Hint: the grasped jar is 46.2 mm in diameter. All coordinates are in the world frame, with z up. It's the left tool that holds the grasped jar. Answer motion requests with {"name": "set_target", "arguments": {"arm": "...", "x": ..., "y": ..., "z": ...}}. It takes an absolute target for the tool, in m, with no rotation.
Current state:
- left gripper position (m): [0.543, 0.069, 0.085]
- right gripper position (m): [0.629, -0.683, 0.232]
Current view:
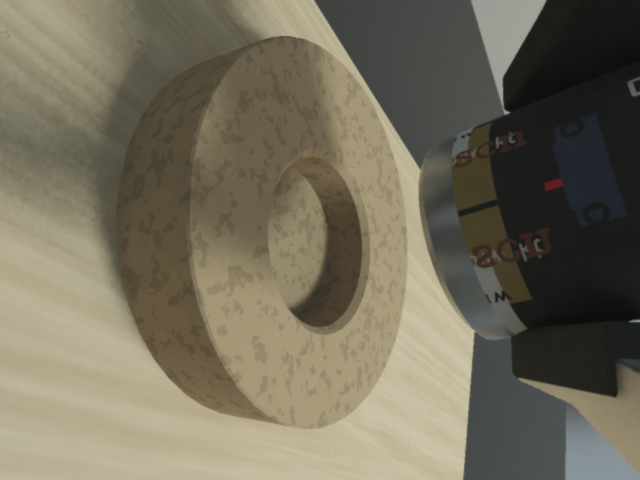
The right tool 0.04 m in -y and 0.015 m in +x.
{"name": "set_target", "arguments": {"arm": "right", "x": 0.644, "y": -0.723, "z": 0.232}}
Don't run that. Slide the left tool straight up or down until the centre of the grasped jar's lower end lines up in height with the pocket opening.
{"name": "set_target", "arguments": {"arm": "left", "x": 0.543, "y": 0.069, "z": 0.045}}
